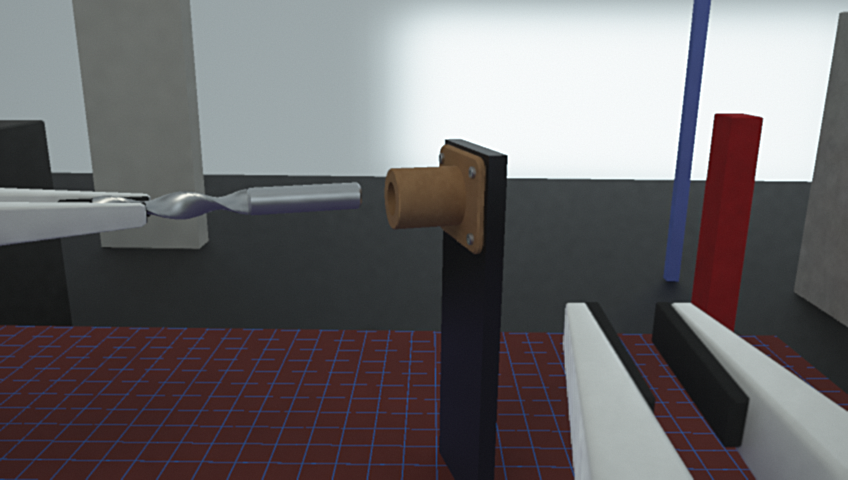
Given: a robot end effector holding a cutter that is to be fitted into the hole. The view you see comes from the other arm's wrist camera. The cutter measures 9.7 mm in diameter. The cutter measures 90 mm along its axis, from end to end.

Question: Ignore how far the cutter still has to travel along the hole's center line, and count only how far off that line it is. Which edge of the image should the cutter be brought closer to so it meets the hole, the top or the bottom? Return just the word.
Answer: bottom
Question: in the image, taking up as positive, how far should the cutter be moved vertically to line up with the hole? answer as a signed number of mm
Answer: -2 mm
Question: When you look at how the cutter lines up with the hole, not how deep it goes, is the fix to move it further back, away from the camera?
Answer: No
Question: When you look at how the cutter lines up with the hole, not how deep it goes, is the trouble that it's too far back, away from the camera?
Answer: Yes
